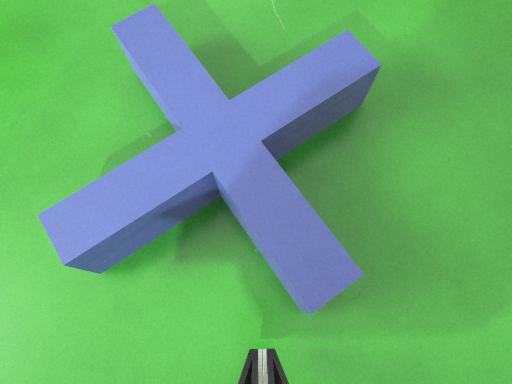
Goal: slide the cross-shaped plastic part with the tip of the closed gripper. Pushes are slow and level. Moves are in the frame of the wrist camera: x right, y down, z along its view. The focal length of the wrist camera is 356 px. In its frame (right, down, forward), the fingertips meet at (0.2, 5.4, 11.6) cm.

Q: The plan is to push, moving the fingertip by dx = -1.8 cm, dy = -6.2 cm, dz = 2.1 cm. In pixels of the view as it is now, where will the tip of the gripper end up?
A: (214, 172)

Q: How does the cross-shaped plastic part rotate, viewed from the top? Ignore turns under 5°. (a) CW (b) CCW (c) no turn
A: c
